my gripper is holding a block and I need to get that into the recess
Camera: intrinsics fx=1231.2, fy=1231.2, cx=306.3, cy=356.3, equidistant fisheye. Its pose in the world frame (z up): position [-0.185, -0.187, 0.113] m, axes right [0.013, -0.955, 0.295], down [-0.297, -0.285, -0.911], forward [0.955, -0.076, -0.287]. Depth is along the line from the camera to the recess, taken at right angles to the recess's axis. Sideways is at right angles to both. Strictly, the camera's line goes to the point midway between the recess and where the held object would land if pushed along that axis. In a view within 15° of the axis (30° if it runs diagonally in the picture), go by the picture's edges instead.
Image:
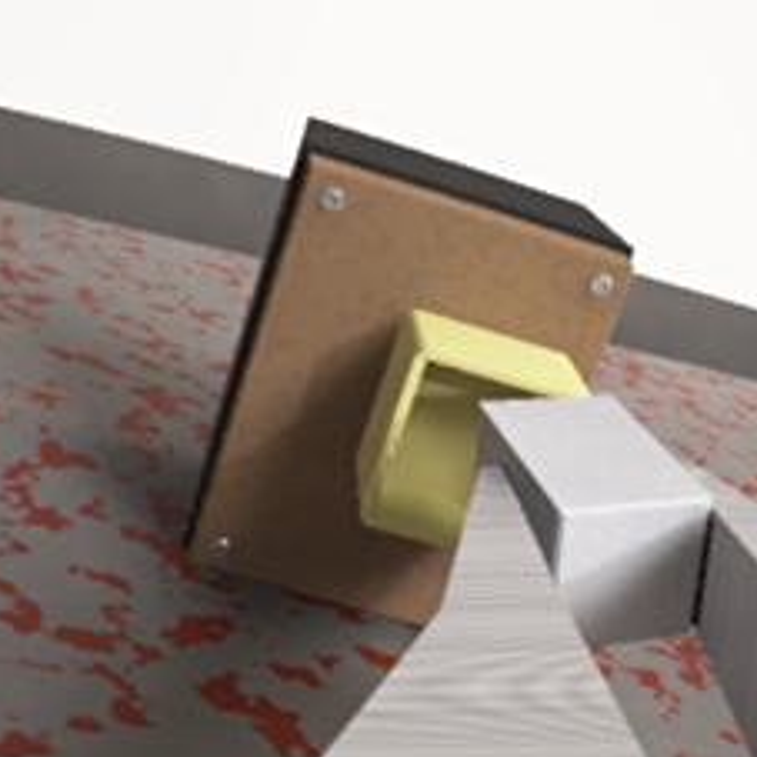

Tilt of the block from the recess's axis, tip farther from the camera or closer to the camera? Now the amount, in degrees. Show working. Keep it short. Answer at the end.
If it were straight, the block would be seen about 24° from end-on
It's seen about 31° from end-on
Its tail end leans 31 - 24 = 7° farther from the camera, so its tip points closer to the camera
Answer: 7° closer
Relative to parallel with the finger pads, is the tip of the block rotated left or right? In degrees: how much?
9° left
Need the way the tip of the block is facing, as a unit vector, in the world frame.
[0.99, 0.17, -0.01]
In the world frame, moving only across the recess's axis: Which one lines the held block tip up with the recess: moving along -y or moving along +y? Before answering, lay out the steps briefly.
Move right ≈ -9.5 mm, along [0.00, -0.77, 0.63]
Move farther from the camera ≈ 0.9 mm, along [0.00, -0.63, -0.77]
y: -9.5 × -0.77 + 0.9 × -0.63 = 6.7 mm
Answer: +y
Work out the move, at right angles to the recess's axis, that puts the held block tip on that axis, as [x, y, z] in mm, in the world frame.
[0.0, 6.8, -6.7]
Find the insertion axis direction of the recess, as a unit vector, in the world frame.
[1.00, 0.00, 0.00]
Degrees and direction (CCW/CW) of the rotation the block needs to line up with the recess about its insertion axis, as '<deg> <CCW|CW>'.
17 CW
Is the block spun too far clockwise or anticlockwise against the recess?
anticlockwise
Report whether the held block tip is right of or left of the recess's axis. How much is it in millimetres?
9.5 mm right
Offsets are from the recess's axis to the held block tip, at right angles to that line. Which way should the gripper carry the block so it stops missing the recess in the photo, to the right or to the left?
It should carry it to the left.
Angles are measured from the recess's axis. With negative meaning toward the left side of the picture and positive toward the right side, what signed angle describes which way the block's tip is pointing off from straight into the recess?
-8°
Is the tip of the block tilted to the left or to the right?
The tip is tilted to the left.
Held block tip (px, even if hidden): (539, 460)
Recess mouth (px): (478, 464)
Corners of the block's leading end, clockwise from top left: (481, 404), (604, 396), (593, 512), (474, 522)
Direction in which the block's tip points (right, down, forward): [-0.15, -0.33, 0.93]
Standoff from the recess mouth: 9.4 mm
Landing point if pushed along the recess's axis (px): (530, 439)
